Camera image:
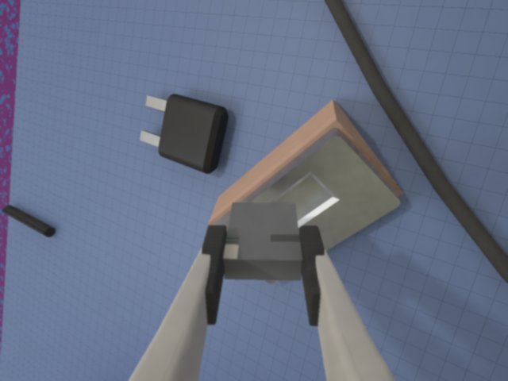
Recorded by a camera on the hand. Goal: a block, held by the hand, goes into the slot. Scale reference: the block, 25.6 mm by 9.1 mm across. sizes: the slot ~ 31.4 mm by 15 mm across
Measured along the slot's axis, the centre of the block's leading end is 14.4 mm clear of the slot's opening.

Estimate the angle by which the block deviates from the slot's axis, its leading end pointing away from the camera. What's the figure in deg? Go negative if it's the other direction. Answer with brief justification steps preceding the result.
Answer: If it were straight, the block would be seen about 36° from end-on
It's seen about 33° from end-on
Its tail end leans 36 - 33 = 3° toward the camera, so its leading end points away from the camera
Answer: 3
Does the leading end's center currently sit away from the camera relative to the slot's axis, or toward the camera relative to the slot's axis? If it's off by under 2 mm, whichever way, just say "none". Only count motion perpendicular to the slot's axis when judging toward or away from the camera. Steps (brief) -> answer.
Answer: Leading end at [263, 211], slot at [294, 207]
Gap along the axis ≈ 14.4 mm
Pushed straight in, it lands at [267, 193]
Its miss has a component of 11.4 px toward the camera
Scale that way ≈ 1.85 px/mm
Offset = 11.4 / 1.85 = 6.2 mm
Answer: Toward
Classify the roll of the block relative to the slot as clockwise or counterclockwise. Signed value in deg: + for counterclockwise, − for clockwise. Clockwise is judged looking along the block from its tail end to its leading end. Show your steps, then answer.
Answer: Across its leading end, its midline runs from [232, 211] to [294, 212]
Matched to the slot, that would run from [242, 229] to [286, 193]
So it's rolled about 45° clockwise
Answer: -45
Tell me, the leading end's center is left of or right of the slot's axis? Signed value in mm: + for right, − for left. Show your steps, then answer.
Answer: Leading end at [263, 211], slot at [294, 207]
Gap along the axis ≈ 14.4 mm
Pushed straight in, it lands at [267, 193]
Its miss has a component of 29.2 px left
Scale that way ≈ 2.23 px/mm
Offset = 29.2 / 2.23 = 13.1 mm
Answer: -13.1
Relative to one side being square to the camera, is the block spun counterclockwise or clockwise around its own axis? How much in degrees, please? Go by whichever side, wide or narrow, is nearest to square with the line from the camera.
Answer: Counterclockwise, 1 deg
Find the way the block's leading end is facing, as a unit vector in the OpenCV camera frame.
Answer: [0.03, -0.50, 0.87]
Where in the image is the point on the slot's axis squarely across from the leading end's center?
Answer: [293, 227]
